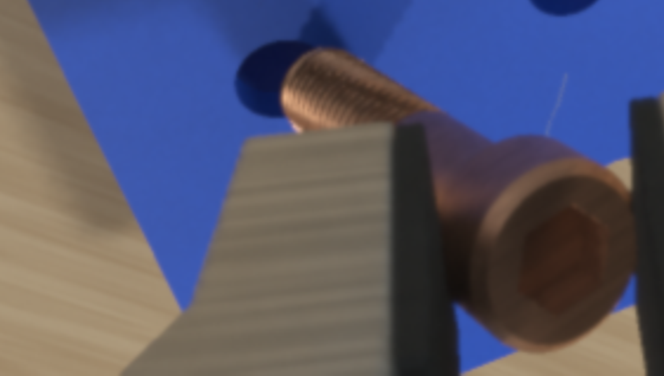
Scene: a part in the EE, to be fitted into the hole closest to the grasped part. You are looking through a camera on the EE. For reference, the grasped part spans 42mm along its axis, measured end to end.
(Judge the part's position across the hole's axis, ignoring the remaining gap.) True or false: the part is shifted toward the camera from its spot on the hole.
False
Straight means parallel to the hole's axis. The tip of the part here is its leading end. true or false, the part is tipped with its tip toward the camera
false
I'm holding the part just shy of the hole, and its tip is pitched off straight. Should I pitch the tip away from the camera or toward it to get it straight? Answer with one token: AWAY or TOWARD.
TOWARD
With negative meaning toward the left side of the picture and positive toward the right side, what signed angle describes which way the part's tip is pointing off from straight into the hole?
-16.4°
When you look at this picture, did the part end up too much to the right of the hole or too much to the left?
right
